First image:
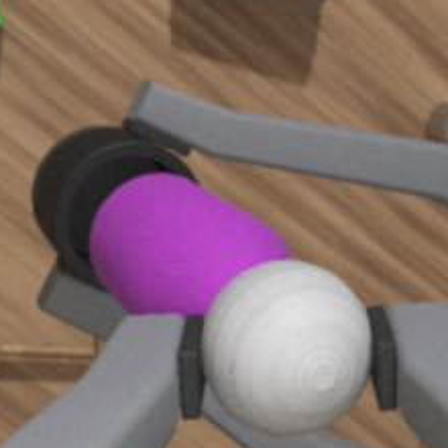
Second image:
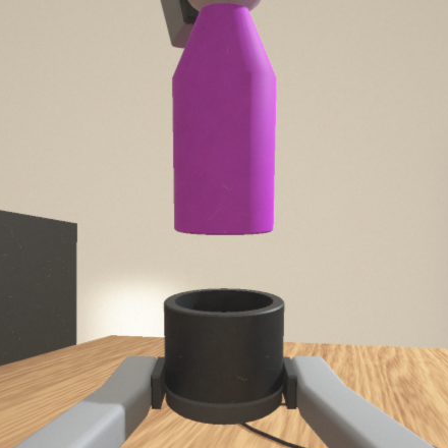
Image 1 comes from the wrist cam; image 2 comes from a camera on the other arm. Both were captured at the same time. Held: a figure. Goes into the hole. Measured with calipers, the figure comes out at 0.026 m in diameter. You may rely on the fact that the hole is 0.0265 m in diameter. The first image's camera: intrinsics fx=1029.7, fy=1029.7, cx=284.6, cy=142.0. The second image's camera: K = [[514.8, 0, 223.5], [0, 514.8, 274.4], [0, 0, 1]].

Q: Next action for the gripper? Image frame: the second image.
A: It's lined up and straight, so slide it straight in.
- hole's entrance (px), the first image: (131, 219)
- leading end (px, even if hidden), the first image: (156, 239)
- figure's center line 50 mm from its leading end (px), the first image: (250, 317)
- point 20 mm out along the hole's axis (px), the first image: (157, 241)
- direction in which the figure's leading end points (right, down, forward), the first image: [-0.39, -0.14, 0.91]
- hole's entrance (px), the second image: (223, 300)
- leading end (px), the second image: (223, 230)
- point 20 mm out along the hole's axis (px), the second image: (223, 225)
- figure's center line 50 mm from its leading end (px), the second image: (224, 25)
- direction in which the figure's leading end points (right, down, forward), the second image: [0.00, 0.98, 0.18]
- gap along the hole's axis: 18.8 mm
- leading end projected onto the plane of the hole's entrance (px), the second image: (223, 300)
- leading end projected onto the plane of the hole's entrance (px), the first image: (131, 219)
